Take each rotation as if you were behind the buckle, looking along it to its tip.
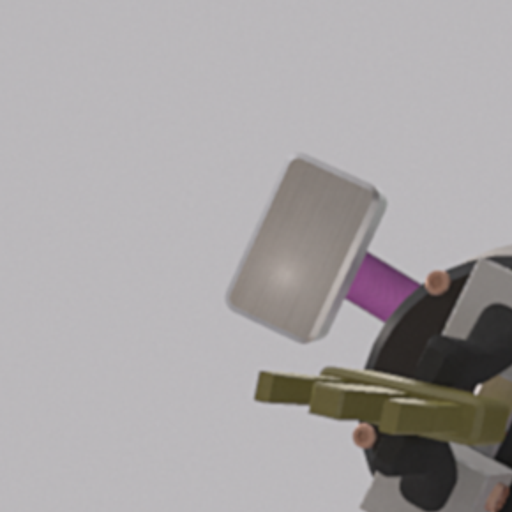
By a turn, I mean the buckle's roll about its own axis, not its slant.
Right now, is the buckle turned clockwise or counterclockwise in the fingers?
clockwise
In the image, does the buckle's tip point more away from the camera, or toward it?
toward
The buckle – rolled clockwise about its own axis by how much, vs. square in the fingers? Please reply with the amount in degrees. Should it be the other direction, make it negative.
+14.6
